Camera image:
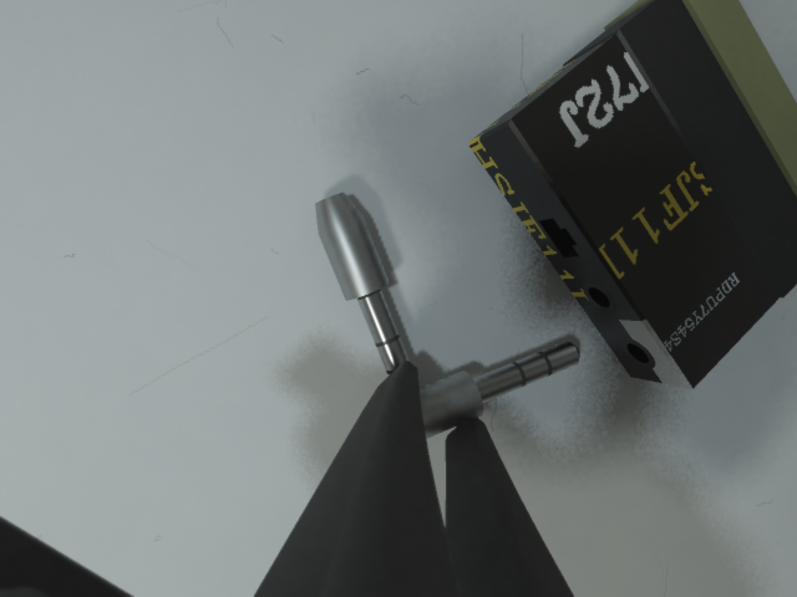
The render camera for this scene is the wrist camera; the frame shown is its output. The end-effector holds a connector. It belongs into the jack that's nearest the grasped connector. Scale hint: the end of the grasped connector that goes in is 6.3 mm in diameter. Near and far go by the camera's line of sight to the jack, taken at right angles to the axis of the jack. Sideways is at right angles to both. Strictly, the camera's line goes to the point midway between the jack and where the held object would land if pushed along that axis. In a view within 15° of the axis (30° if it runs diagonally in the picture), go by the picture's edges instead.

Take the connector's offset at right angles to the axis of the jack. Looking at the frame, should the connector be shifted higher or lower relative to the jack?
Higher
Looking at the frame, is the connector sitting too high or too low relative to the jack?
Too low
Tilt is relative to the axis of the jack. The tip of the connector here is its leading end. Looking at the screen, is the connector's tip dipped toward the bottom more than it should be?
Yes
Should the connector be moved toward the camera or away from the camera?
toward the camera
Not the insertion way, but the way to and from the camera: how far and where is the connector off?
2.9 mm too far from the camera
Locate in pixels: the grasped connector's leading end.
[574, 351]
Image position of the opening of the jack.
[599, 297]
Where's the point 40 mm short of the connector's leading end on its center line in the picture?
[434, 408]
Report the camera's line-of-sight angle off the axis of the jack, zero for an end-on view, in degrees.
63 deg
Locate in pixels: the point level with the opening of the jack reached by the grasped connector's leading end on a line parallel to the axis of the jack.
[611, 316]
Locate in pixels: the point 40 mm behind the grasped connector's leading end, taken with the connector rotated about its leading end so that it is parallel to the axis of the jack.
[462, 459]
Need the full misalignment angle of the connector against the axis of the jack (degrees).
21 deg
